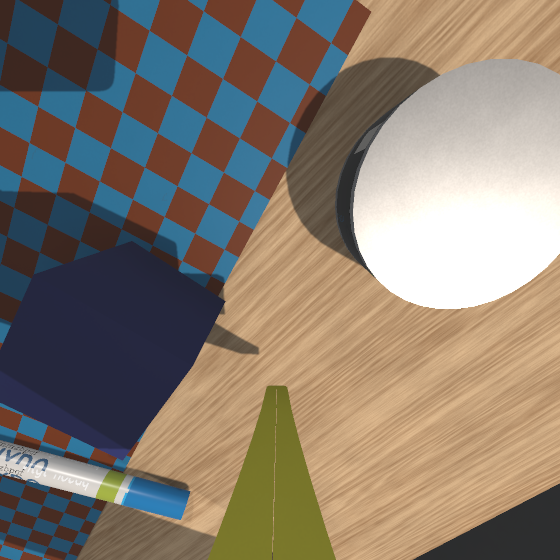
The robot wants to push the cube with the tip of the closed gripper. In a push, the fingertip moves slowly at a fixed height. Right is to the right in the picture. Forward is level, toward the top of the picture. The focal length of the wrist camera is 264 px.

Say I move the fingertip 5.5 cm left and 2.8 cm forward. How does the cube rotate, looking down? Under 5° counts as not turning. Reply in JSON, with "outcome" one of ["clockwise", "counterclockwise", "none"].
{"outcome": "none"}

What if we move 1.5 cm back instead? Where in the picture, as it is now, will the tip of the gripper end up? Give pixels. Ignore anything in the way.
(277, 410)

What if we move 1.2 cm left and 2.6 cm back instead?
(256, 426)
